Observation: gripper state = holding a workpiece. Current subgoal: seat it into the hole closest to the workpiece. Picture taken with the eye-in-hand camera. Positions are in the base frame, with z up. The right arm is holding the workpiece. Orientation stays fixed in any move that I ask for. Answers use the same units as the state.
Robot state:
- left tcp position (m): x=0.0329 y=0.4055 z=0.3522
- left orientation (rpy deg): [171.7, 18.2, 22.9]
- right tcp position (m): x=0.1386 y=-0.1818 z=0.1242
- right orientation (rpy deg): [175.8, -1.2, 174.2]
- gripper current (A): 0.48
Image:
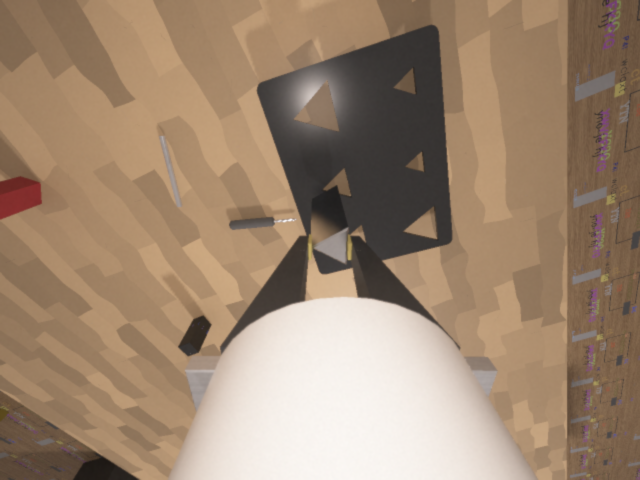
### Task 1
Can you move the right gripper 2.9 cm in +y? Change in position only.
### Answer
x=0.0000 y=0.0290 z=0.0000
